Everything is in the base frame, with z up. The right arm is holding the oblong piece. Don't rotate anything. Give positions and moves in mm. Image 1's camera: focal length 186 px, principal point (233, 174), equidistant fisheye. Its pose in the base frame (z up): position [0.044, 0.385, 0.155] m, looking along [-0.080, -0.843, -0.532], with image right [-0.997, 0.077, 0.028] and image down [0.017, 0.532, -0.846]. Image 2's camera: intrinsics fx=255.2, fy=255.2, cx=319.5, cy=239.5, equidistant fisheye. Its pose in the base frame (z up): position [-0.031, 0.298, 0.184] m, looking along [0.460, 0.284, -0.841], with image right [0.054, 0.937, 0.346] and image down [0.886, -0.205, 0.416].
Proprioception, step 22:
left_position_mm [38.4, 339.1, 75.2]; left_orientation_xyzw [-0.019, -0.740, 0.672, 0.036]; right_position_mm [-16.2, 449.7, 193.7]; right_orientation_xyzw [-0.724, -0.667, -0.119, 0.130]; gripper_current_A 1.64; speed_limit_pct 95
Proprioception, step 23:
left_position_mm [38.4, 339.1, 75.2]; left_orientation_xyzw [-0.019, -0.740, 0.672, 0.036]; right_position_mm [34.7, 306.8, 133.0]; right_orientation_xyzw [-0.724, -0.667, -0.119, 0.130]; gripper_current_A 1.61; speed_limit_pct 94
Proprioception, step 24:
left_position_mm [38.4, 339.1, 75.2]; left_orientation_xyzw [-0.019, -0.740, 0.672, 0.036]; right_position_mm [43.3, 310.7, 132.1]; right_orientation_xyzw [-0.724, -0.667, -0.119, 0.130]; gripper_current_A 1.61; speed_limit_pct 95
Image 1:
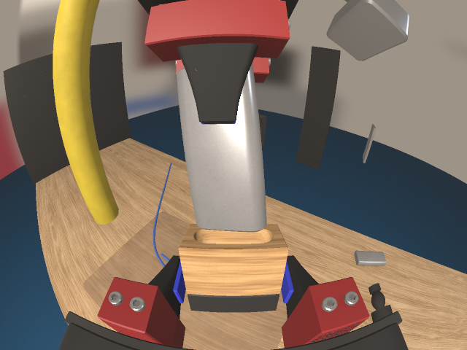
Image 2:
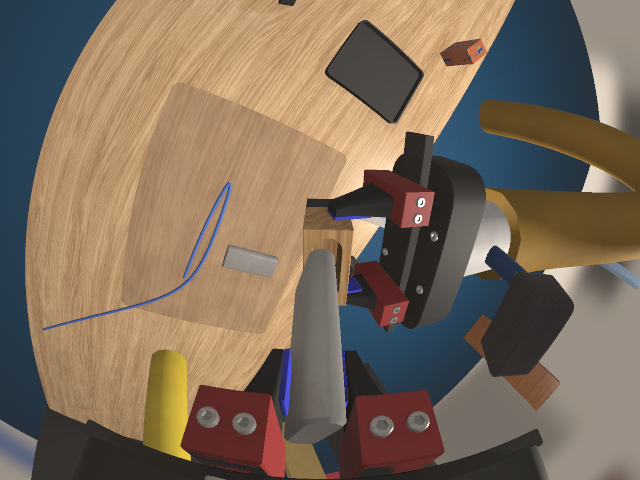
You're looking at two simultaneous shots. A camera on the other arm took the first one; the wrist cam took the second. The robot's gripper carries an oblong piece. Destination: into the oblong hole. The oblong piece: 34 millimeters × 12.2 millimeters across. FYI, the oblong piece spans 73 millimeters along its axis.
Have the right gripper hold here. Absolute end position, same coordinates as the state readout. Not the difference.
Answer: [43.3, 310.7, 132.1]
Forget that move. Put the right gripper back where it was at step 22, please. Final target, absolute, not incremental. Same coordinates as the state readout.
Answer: [-16.2, 449.7, 193.7]
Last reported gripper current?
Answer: 1.61 A
